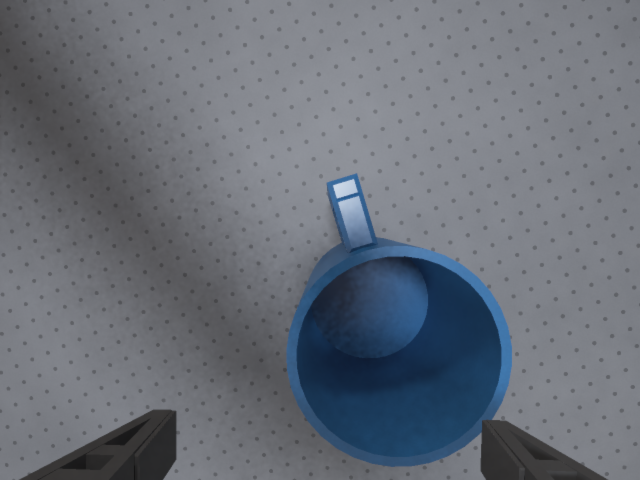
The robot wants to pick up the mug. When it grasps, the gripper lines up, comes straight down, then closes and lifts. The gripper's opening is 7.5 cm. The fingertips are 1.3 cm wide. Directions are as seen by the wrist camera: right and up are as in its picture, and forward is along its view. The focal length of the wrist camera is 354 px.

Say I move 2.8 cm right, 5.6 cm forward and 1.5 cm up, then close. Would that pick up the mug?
No

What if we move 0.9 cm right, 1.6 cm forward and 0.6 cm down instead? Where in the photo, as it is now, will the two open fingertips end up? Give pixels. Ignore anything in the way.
(229, 424) and (486, 433)

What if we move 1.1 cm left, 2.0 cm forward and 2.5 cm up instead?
(168, 317) and (415, 323)

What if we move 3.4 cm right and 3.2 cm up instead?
(312, 305) and (620, 312)

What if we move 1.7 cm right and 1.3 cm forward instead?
(253, 409) and (519, 417)

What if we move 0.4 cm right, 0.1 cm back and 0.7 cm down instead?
(192, 464) and (498, 475)

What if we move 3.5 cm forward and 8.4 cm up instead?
(217, 137) and (434, 139)

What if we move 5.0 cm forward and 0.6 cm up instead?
(228, 347) and (421, 352)
